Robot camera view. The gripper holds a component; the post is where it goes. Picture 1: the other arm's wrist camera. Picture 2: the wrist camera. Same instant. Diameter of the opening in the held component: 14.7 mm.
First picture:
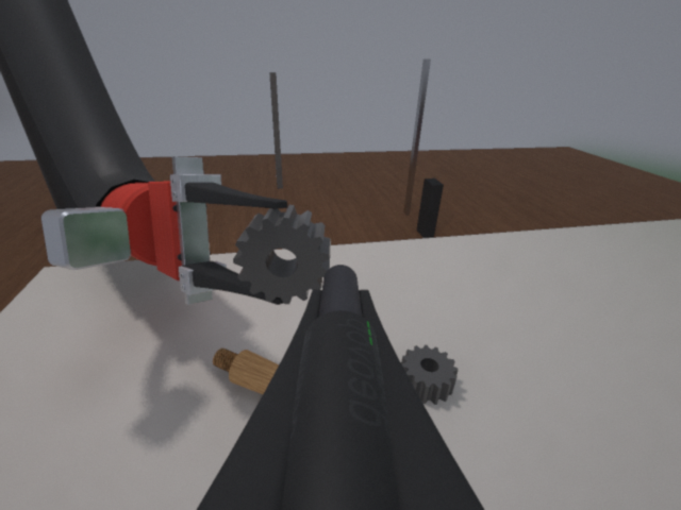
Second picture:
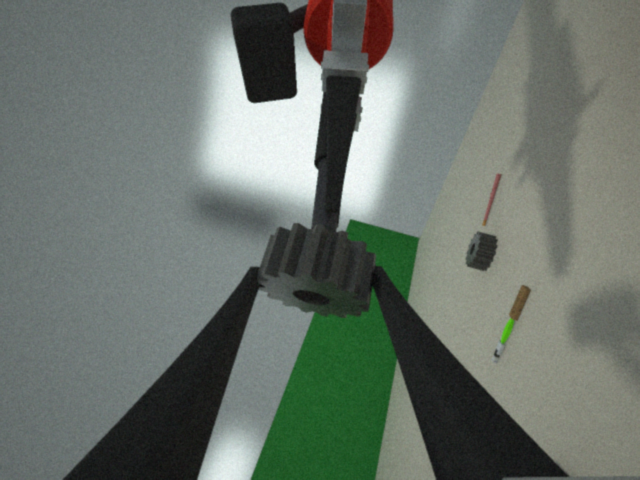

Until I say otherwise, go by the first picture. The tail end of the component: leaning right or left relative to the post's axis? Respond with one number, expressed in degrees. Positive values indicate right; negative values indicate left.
-2

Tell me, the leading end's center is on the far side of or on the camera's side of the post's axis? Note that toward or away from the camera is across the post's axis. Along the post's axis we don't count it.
far side

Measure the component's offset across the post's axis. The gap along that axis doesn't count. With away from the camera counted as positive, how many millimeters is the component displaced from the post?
8 mm

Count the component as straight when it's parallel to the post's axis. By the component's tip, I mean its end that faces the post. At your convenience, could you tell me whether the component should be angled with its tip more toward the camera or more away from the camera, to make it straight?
Toward

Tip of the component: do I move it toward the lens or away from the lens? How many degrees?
Toward the lens, 7°

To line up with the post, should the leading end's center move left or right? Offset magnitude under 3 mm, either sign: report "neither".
right

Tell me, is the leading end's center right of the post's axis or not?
no
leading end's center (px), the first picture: (281, 263)
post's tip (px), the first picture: (340, 280)
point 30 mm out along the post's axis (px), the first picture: (340, 257)
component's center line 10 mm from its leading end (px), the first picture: (284, 254)
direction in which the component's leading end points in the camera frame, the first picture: [0.00, 0.41, -0.91]
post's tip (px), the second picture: (323, 232)
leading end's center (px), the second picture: (322, 252)
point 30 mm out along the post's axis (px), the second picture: (318, 286)
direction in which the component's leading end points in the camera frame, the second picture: [0.22, -0.86, 0.47]
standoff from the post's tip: 25 mm
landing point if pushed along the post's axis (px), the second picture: (327, 202)
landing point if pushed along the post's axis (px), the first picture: (271, 283)
